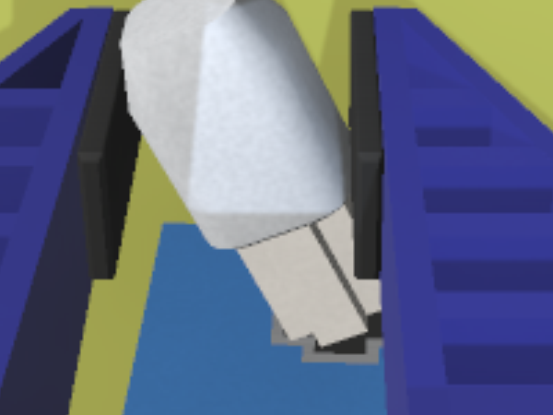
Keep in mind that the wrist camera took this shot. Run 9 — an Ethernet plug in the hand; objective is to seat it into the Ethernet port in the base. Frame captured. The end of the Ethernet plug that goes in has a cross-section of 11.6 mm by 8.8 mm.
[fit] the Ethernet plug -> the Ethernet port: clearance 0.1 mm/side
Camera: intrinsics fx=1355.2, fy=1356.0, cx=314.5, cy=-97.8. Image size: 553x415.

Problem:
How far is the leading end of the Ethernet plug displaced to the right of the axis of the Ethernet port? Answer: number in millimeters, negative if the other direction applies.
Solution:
0

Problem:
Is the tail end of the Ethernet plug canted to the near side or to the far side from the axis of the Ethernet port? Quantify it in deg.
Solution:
0°

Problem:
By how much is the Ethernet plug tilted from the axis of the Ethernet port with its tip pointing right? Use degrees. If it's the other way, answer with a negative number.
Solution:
+24

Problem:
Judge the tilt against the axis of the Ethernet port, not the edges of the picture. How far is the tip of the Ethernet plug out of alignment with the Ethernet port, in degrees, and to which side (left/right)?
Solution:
24 degrees, right

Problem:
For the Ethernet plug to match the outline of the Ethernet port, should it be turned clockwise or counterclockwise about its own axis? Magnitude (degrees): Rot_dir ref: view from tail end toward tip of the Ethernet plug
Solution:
Clockwise, 2°

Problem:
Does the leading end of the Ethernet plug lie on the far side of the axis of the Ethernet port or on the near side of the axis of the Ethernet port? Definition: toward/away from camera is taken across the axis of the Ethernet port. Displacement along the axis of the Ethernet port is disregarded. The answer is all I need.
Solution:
Near side

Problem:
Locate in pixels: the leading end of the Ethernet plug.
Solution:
(344, 301)

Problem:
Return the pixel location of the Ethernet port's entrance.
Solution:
(341, 313)

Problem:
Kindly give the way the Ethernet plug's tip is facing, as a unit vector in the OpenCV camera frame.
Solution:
[0.40, 0.82, 0.40]

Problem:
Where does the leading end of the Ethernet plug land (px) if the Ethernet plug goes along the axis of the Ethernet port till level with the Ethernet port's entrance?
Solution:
(344, 330)

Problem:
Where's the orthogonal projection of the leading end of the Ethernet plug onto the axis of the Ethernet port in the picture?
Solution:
(341, 284)

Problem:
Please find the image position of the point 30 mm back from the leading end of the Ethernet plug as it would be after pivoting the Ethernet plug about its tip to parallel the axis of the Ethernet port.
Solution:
(347, 51)
